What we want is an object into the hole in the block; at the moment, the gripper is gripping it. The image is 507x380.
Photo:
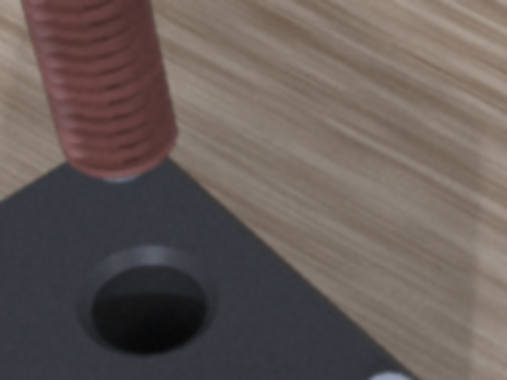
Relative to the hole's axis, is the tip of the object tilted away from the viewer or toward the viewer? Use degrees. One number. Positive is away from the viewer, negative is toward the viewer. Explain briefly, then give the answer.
If it were straight, the object would be seen about 43° from end-on
It's seen about 48° from end-on
Its back end leans 48 - 43 = 5° away from the viewer, so its tip points toward the viewer
Final answer: -5
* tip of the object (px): [119, 140]
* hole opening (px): [147, 300]
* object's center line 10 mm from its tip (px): [101, 64]
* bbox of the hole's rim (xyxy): [89, 256, 205, 346]
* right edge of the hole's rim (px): [205, 291]
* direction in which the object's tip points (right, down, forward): [-0.01, 0.60, 0.80]
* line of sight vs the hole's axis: 39 degrees
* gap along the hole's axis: 26.0 mm
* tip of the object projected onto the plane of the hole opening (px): [150, 300]
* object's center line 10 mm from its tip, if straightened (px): [106, 69]
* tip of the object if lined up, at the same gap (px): [116, 140]
